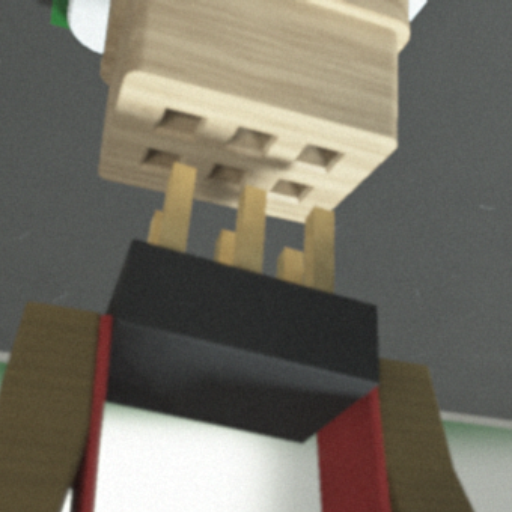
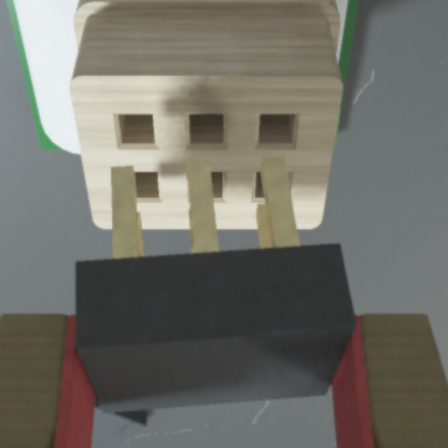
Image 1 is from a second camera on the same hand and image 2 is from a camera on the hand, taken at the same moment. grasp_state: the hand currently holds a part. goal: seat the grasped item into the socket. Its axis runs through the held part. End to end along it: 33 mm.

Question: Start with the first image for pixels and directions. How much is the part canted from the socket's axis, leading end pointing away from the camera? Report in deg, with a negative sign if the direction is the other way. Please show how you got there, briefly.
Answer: If it were straight, the part would be seen about 63° from end-on
It's seen about 49° from end-on
Its rear end leans 63 - 49 = 14° towards the camera, so its leading end points away from the camera
=> 14
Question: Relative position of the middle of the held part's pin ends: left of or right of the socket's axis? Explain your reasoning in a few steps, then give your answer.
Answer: Leading end at (240, 217), socket at (238, 160)
Gap along the axis ≈ 10.0 mm
Pushed straight in, it lands at (243, 165)
Its miss has a component of 5.6 px right
Scale that way ≈ 5.77 px/mm
Offset = 5.6 / 5.77 = 1.0 mm
=> Right
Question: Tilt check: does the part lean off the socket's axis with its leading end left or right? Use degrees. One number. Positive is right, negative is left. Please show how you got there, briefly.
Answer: Leading end at (240, 217)
30 mm back along its center line: (226, 372)
If it were straight, that would be at (228, 388)
The difference has a component of 3.6 px left
At about 6.48 px/mm, that's 3.6 / 6.48 = 0.6 mm
Its rear end leans asin(0.6 / 30) = 1° that way, so its leading end points right
=> 1
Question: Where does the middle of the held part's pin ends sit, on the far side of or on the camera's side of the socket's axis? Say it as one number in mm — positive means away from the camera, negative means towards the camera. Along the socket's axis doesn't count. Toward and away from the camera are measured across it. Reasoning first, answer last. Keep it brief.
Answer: The first image: leading end at (240, 217), socket at (238, 160)
The second image: leading end at (198, 192), socket at (206, 160)
Let g be the gap along the axis, d the offset away from the first image's camera, and s the offset to the right in the first image
s ≈ 1.0 mm
In the first image it looks 9.2 mm out along the axis: 0.85 g + 0.52 d = 9.2
In the second image it looks 5.2 mm out along the axis: 0.6 g - 0.76 d + 0.25 s = 5.2
Solving: g = 10.0 mm, d = 1.4 mm
=> 1.4
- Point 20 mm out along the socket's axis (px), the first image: (230, 268)
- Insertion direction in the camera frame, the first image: [0.07, -0.96, 0.26]
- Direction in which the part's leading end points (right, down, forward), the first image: [0.08, -0.87, 0.48]
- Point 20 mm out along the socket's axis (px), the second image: (206, 237)
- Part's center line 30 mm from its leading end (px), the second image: (214, 353)
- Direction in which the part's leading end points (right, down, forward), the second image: [-0.09, -0.90, 0.43]
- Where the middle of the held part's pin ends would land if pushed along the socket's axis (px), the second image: (199, 156)
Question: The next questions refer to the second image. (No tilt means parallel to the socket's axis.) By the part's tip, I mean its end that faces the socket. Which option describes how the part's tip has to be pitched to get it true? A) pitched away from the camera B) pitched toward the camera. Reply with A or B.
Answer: A
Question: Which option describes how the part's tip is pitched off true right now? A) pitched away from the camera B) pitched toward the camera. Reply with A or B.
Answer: B
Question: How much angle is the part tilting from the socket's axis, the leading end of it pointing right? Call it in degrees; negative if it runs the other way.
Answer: -5
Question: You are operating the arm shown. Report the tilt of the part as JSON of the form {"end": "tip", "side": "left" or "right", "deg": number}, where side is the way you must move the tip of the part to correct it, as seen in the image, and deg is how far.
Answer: {"end": "tip", "side": "right", "deg": 5}
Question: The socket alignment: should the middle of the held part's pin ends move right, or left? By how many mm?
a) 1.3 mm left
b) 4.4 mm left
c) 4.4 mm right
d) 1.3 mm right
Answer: d
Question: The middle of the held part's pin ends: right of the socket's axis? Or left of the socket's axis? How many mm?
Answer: Left, 1.3 mm
